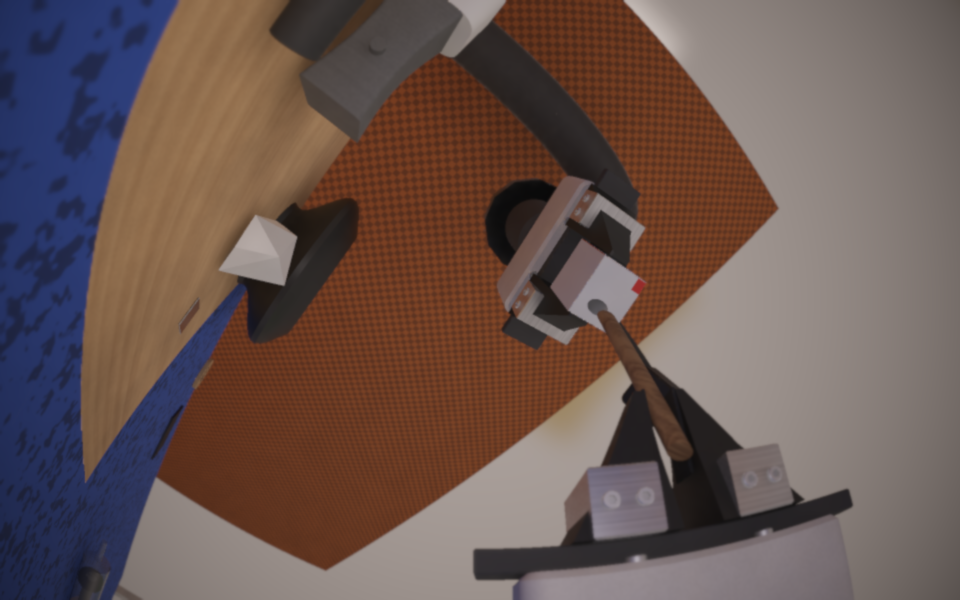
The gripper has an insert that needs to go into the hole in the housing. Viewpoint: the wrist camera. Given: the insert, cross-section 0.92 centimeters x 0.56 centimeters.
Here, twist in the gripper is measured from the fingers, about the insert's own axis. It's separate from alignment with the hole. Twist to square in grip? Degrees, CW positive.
-32°

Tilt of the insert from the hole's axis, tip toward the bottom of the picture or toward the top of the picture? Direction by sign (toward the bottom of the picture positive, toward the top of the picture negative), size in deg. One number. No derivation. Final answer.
-3

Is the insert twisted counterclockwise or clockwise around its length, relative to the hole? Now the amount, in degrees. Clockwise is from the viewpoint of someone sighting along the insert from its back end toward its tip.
0°

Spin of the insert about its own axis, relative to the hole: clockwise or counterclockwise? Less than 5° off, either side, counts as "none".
none

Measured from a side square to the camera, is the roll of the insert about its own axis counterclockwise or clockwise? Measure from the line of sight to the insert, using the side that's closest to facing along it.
counterclockwise
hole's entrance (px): [597, 307]
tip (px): [606, 317]
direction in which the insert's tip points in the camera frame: [0.00, -0.40, 0.92]
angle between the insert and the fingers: 26°
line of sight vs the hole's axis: 29°
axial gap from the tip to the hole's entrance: 11.6 mm
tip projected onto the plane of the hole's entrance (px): [597, 307]
